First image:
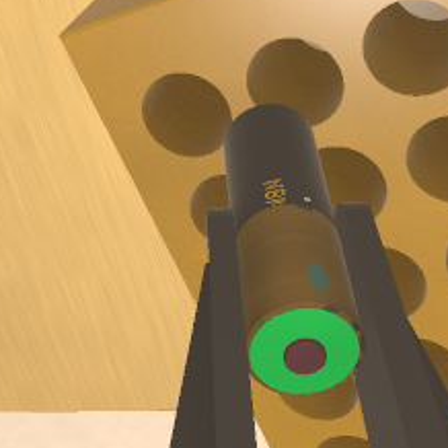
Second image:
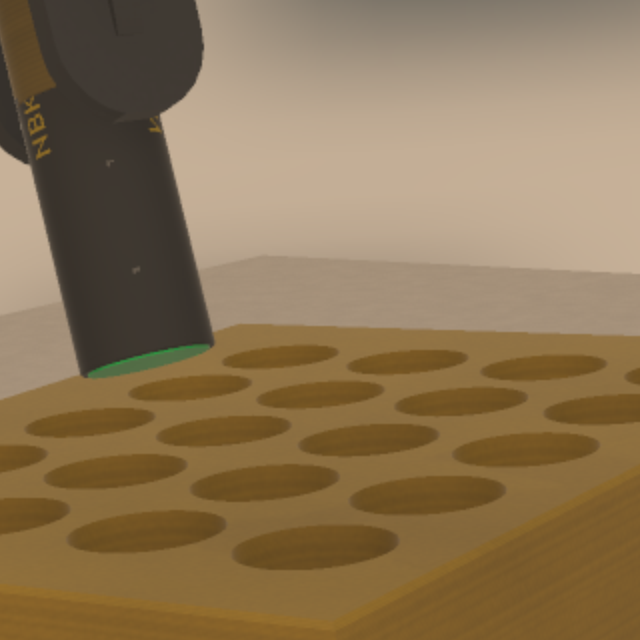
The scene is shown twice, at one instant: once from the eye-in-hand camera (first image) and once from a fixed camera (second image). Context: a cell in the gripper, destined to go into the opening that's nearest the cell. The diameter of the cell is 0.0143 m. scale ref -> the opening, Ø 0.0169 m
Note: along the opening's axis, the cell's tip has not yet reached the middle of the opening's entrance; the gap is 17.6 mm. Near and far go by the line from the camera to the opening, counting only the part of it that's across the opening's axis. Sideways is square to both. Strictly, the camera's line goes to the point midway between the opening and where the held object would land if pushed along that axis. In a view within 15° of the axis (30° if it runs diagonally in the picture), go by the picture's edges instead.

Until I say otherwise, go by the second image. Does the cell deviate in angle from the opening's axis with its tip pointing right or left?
right

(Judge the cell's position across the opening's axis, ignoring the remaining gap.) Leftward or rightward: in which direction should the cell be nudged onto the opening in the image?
Leftward

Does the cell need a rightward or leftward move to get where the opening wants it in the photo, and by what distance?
Leftward, 1.9 mm

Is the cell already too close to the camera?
No

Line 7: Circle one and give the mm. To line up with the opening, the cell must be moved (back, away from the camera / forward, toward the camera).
Forward, toward the camera, 0.7 mm

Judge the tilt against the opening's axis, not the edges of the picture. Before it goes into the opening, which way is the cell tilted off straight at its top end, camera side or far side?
Far side

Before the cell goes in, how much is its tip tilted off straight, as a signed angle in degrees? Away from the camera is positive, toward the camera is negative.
-16°

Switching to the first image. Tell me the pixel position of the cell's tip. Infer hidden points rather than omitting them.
(268, 143)

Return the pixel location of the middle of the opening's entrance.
(294, 84)

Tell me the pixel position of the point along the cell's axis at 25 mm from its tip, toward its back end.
(284, 232)

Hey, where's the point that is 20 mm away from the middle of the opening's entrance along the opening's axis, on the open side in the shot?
(267, 139)

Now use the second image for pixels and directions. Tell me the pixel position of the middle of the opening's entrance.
(146, 531)

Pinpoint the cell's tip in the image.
(148, 362)

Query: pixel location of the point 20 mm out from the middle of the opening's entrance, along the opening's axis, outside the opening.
(127, 342)

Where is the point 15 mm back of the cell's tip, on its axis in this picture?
(115, 222)

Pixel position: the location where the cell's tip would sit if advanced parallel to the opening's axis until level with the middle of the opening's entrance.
(165, 527)

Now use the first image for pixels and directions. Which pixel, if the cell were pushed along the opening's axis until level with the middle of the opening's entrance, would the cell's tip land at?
(292, 94)

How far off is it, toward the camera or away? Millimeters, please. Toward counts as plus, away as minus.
-2.0 mm

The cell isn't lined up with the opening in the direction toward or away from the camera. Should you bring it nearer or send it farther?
Nearer

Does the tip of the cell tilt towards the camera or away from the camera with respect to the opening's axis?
away

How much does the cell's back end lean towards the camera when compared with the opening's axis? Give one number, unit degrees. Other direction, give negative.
7
